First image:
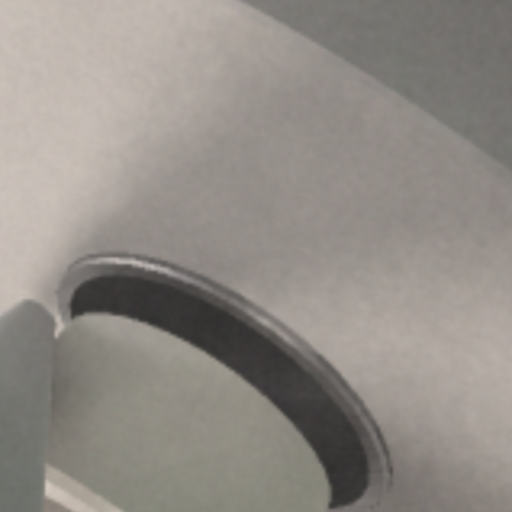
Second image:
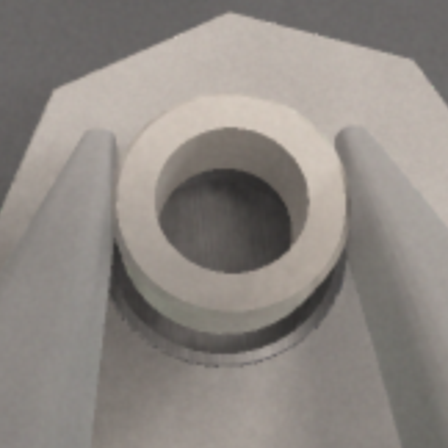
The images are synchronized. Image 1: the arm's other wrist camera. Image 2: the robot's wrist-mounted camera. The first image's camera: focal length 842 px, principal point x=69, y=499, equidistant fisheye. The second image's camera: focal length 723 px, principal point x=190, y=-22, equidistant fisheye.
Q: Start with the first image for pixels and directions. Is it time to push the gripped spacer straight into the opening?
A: Yes. It's lined up and straight, so push it straight in.
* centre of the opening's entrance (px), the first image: x=213, y=401
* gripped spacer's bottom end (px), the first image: x=191, y=423
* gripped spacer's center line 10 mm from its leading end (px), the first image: x=146, y=487
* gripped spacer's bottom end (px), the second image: x=225, y=230
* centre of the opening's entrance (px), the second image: x=224, y=241
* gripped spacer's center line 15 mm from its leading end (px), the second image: x=230, y=207
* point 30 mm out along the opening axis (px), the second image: x=234, y=193
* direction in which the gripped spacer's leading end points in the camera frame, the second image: [-0.01, 0.57, 0.82]
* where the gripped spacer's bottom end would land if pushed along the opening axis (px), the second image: x=224, y=235
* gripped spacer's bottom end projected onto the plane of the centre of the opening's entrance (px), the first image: x=207, y=401
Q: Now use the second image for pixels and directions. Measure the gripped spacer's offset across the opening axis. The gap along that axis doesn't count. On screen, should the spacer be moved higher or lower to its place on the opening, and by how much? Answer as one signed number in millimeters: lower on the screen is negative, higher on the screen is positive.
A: -1 mm
